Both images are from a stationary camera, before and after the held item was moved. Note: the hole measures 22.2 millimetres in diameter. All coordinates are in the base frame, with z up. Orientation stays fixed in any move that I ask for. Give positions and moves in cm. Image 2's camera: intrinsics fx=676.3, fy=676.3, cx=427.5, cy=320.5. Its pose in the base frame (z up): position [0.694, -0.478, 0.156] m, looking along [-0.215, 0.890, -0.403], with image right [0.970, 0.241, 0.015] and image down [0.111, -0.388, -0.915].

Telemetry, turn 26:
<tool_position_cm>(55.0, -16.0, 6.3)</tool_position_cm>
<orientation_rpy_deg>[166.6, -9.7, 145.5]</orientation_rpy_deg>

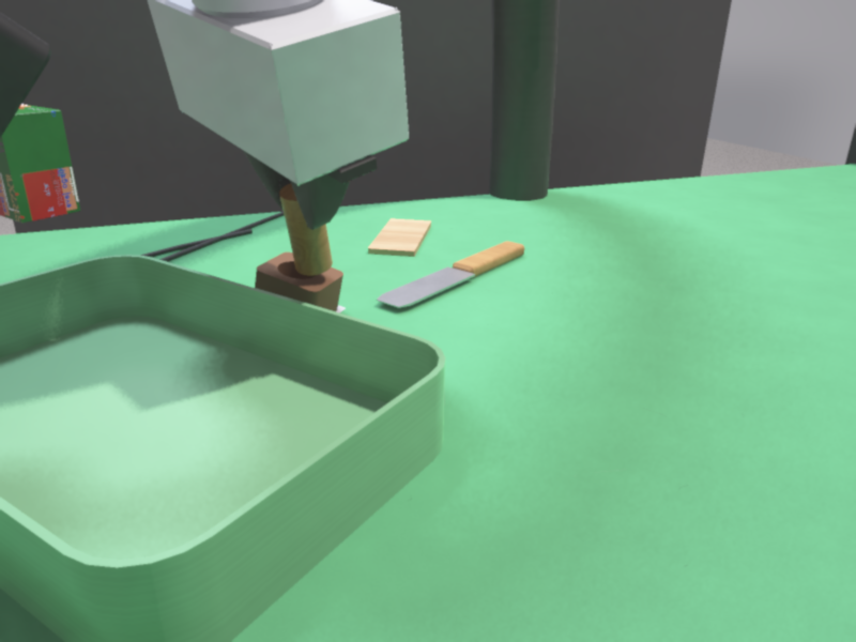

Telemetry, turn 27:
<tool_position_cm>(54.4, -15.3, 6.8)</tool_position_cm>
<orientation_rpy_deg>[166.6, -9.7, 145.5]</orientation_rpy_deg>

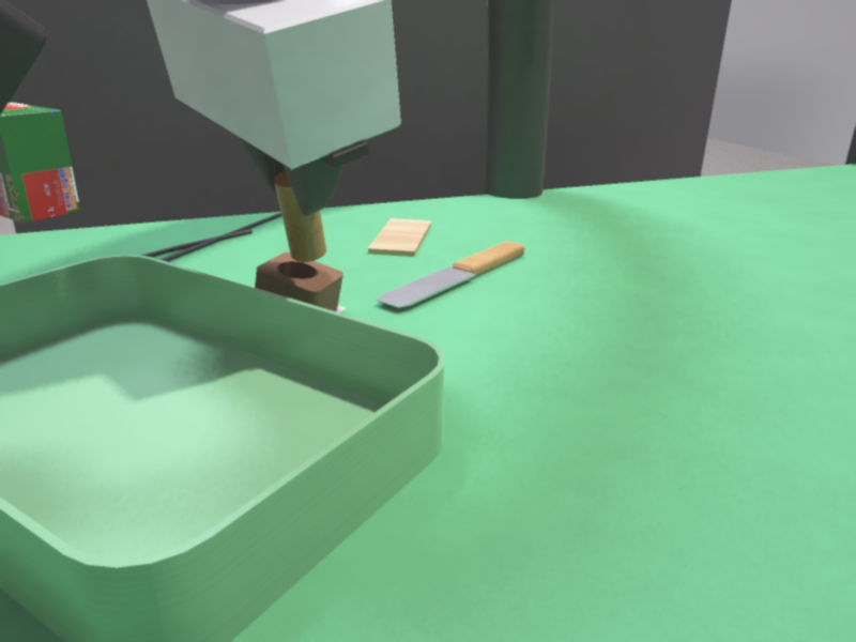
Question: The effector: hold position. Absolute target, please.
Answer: (54.4, -15.3, 6.8)
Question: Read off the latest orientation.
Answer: [166.6, -9.7, 145.5]
